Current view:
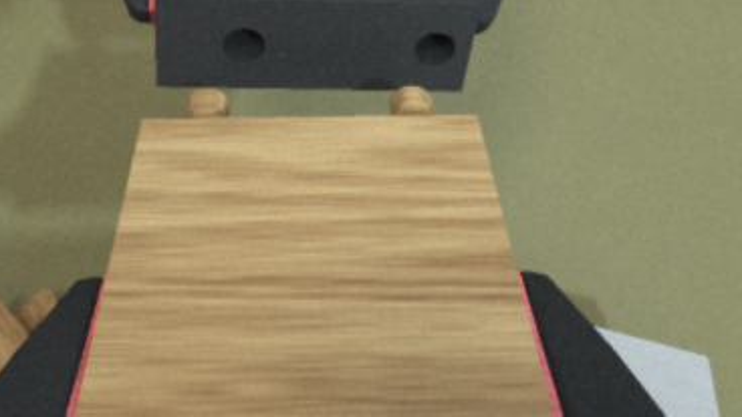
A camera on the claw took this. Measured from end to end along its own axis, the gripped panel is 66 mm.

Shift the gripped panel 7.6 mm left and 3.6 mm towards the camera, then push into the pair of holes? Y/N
No. That move goes the wrong way. Tilt the gripped panel's tail end 3 deg right, pivoting on its leading end. Twist it 5 deg clockwise, as seen from its tail end. Shift the gripped panel 7.6 mm right and 3.6 mm towards the camera. Then push it straight in.
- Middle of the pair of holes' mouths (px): [340, 47]
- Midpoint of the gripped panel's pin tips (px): [309, 100]
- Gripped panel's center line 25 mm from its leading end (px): [310, 200]
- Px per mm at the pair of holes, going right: 4.7
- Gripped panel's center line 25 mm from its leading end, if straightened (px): [318, 200]
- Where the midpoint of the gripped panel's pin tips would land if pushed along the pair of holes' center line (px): [306, 64]
